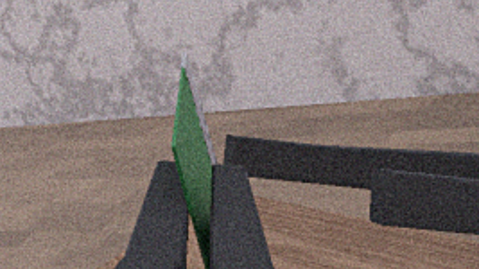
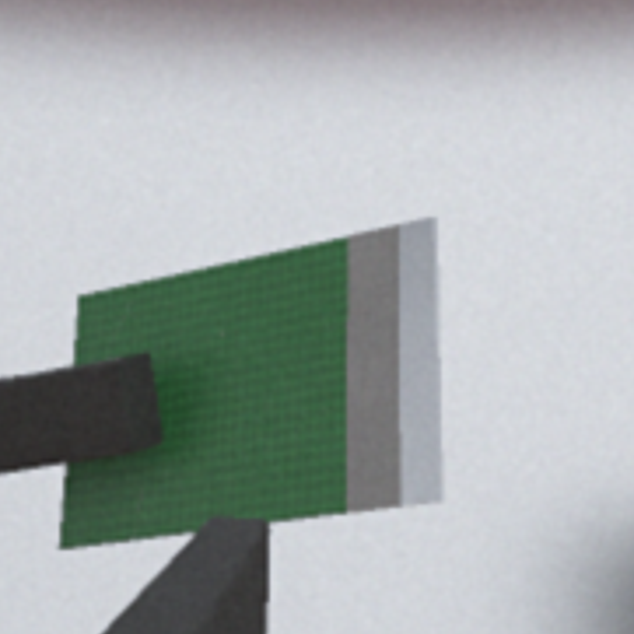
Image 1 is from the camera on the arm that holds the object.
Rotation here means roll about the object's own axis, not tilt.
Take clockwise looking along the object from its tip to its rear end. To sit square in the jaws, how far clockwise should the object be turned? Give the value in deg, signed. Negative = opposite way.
-17
